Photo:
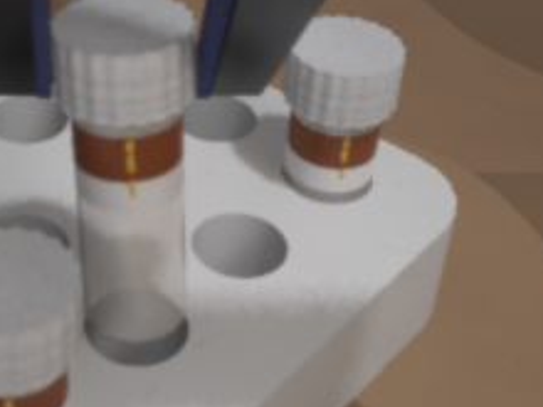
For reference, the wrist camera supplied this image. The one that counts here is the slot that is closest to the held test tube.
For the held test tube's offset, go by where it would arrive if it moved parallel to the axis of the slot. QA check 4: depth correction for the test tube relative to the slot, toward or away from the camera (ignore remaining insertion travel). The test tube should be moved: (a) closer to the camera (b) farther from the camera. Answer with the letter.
a
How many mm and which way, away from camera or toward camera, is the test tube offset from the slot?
0.7 mm away from the camera.
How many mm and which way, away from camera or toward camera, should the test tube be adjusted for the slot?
0.7 mm toward the camera.
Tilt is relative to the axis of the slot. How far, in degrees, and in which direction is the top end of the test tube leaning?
3.7° to the left
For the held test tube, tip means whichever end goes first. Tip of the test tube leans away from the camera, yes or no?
No
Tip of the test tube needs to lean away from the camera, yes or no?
Yes
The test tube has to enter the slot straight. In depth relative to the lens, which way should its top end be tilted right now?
Toward the lens
